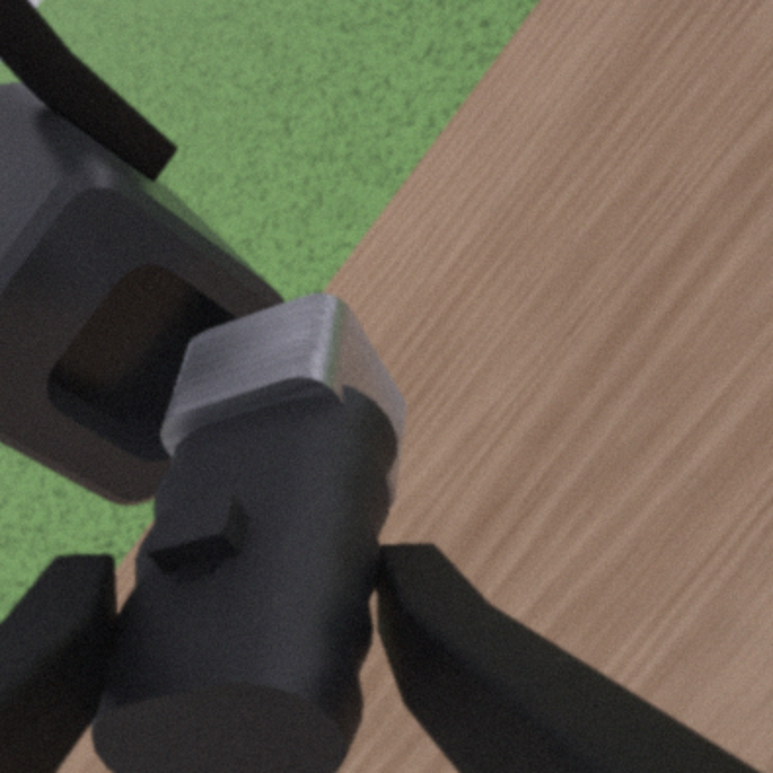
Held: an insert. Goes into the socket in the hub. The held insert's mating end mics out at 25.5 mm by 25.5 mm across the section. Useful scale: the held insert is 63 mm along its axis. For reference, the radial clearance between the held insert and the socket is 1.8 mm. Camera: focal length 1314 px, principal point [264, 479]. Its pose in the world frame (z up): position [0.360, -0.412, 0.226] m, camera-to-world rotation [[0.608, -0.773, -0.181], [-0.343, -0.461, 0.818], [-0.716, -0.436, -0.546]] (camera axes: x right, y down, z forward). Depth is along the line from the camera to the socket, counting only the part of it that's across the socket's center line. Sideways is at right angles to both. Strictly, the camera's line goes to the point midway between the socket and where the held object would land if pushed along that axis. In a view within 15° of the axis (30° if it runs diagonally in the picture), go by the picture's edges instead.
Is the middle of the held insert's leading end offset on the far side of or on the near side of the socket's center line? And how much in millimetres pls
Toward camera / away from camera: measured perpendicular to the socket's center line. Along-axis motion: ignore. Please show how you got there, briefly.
Tip at [298, 376], socket at [153, 367]
Gap along the axis ≈ 32.6 mm
Pushed straight in, it lands at [216, 290]
Its miss has a component of 18.0 px to the near side
Scale that way ≈ 5.33 px/mm
Offset = 18.0 / 5.33 = 3.4 mm
Answer: 3.4 mm to the near side
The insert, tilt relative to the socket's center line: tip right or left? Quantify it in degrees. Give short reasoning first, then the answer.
Tip at [298, 376]
50 mm back along its center line: [237, 653]
If it were straight, that would be at [480, 567]
The difference has a component of 242.1 px left
At about 8.85 px/mm, that's 242.1 / 8.85 = 27.4 mm
Its rear end leans asin(27.4 / 50) = 33° that way, so its tip points right
Answer: 33° right
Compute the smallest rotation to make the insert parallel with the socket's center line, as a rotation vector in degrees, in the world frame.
[15, -2, 30]
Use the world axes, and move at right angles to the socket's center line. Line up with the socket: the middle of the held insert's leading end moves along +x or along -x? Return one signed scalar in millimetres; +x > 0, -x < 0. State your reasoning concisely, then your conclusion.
Move right ≈ -15.7 mm, along [0.97, 0.01, -0.25]
Move to the far side ≈ 3.4 mm, along [-0.25, 0.06, -0.97]
x: -15.7 × 0.97 + 3.4 × -0.25 = -16.1 mm
Answer: -16.1
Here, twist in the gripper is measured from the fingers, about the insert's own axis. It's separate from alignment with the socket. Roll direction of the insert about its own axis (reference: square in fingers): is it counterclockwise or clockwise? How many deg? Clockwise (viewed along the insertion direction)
28° counterclockwise
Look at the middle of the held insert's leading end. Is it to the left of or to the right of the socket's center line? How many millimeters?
15.7 mm right
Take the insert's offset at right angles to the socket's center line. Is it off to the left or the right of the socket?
right
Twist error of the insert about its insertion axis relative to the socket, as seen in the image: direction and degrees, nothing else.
clockwise 17°
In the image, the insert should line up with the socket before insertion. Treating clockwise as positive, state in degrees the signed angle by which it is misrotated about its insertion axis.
+17°
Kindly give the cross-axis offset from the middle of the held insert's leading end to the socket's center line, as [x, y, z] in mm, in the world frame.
[-16.1, 0.0, 0.6]
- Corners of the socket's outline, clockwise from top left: [141, 249], [270, 340], [164, 473], [30, 396]
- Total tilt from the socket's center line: 34°
